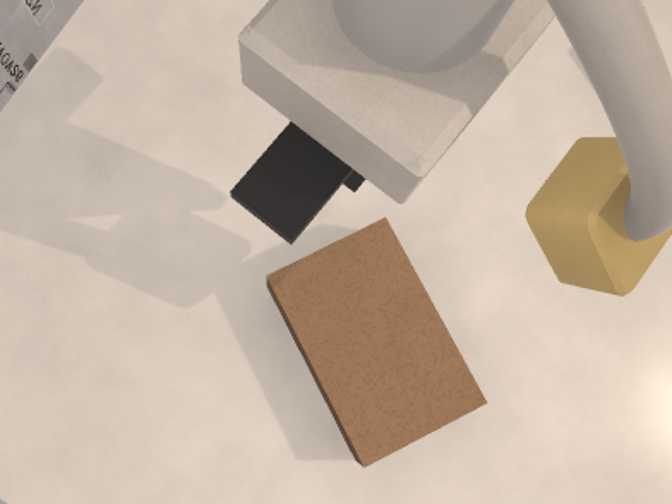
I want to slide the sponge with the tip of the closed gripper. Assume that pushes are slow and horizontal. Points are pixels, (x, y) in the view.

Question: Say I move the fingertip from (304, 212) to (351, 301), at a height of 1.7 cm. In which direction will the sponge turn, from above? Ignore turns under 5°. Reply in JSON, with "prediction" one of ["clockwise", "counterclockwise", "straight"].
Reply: {"prediction": "straight"}
